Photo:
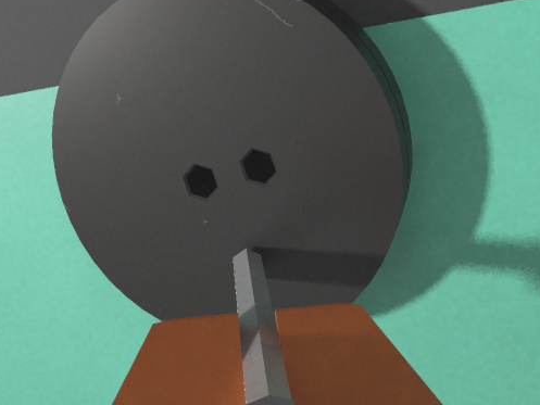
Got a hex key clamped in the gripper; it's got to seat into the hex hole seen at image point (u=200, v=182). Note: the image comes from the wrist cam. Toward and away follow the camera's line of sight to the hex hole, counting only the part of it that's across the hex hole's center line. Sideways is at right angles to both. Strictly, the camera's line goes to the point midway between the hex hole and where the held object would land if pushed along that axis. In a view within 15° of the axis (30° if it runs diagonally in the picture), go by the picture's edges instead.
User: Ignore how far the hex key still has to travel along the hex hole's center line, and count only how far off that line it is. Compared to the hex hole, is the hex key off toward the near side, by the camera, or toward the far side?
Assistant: Toward the far side, 2.3 mm.

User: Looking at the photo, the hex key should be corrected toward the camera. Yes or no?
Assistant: Yes

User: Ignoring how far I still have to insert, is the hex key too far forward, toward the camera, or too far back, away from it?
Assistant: It's too far back.

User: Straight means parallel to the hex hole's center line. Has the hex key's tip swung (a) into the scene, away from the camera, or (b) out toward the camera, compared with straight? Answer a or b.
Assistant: a

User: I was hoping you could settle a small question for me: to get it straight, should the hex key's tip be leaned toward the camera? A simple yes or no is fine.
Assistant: Yes

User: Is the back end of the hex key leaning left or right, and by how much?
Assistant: Right, 11.3°

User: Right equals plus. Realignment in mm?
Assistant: -9.8 mm

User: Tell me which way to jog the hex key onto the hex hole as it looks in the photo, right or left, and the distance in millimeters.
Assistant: Left, 9.8 millimeters

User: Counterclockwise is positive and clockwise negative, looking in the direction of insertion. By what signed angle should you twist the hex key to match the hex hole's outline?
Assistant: +14.5°

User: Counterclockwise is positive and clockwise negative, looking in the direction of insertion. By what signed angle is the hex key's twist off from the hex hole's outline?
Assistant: -14.5°

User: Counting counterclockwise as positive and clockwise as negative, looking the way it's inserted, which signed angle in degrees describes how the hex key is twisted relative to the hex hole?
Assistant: -14.5°
